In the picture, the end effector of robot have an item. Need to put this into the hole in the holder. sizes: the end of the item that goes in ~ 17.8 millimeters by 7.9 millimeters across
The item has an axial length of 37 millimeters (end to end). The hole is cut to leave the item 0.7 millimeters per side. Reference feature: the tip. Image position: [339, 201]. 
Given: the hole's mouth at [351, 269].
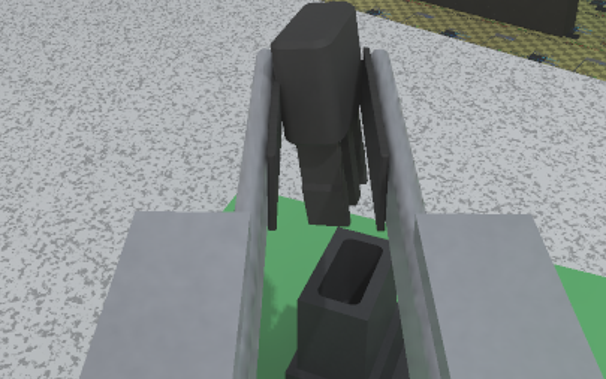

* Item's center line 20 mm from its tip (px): [326, 108]
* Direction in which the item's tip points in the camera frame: [0.14, 0.94, 0.32]
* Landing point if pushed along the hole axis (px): [336, 290]
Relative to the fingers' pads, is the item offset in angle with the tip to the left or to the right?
Right
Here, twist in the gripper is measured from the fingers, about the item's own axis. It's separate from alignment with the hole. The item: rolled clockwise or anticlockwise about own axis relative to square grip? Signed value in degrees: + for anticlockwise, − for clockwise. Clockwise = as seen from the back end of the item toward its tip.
-17.1
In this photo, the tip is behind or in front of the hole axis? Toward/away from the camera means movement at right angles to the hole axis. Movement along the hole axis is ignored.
In front
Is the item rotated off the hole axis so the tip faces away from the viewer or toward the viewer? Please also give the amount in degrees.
3.3 degrees toward
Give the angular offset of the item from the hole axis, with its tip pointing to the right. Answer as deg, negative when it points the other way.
8.3
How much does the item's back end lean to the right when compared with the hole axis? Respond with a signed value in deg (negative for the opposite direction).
-8.3
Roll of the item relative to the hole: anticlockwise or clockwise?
Anticlockwise
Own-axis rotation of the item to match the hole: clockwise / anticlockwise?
Clockwise
